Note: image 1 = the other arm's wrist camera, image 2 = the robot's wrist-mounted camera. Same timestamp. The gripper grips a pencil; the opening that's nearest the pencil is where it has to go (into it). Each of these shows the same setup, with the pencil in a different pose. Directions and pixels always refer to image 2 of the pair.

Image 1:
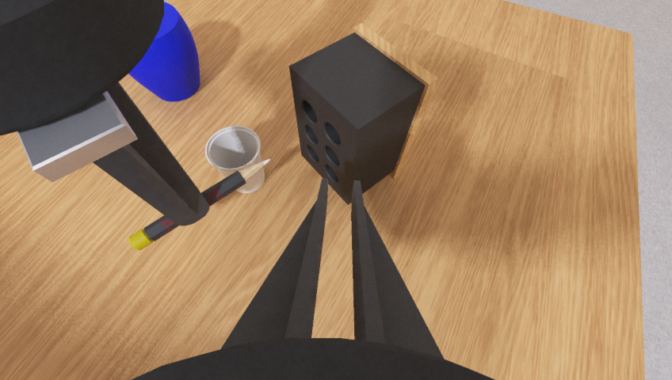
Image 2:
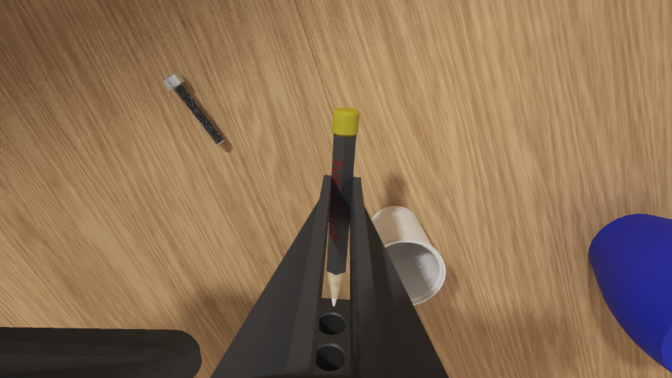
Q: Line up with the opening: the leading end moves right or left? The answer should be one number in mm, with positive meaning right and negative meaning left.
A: 0
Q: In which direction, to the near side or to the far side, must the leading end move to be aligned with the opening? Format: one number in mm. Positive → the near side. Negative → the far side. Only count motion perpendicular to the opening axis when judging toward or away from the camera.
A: 0
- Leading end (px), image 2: (333, 305)
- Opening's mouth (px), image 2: (329, 356)
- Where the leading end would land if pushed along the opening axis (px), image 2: (330, 357)

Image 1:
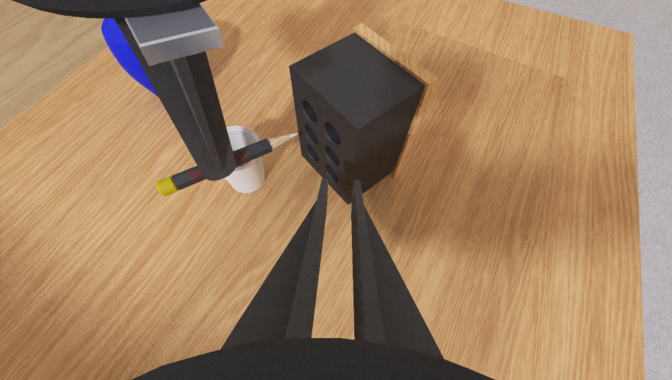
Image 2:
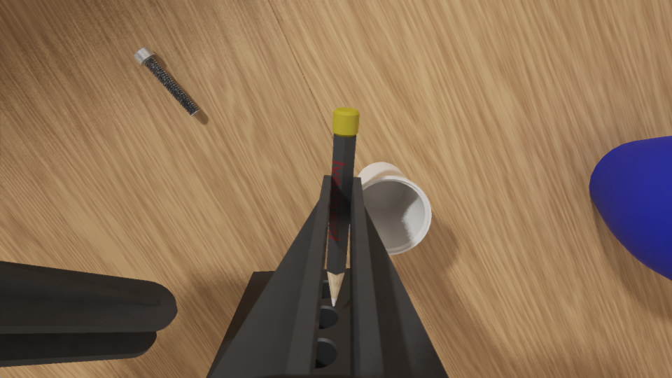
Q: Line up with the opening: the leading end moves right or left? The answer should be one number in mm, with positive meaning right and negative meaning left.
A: -6
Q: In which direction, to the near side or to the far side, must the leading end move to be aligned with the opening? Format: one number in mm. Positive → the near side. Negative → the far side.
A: -2
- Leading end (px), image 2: (333, 305)
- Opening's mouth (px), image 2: (322, 316)
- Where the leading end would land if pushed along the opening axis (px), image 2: (334, 318)

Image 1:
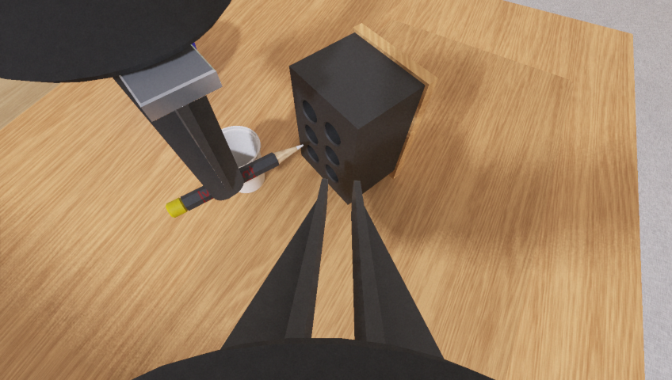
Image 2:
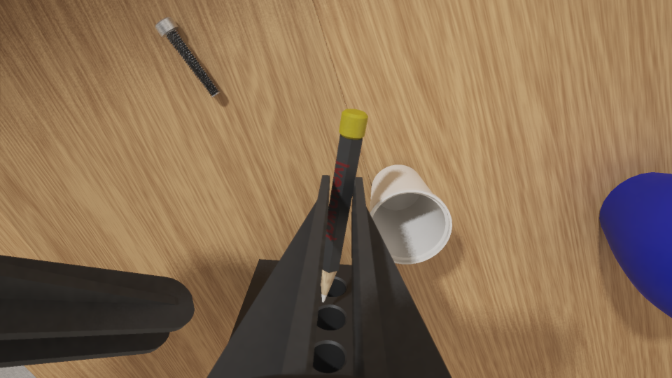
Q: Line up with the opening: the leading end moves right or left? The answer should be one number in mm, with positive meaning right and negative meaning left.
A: 4
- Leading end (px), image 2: (323, 301)
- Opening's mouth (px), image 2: (330, 317)
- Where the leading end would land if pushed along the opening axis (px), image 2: (322, 316)

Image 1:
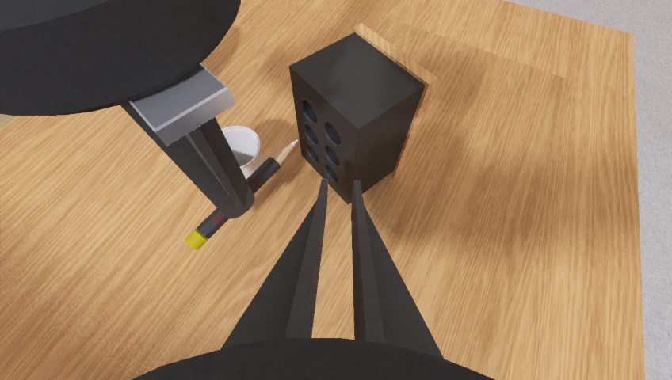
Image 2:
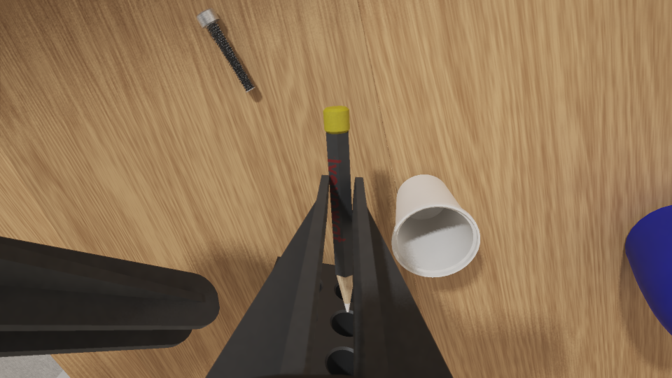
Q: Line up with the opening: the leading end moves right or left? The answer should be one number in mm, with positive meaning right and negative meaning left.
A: 1
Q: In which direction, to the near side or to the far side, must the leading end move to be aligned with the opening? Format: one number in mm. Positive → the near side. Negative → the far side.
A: -5
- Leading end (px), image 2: (347, 311)
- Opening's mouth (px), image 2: (347, 322)
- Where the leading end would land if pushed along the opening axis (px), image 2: (344, 330)
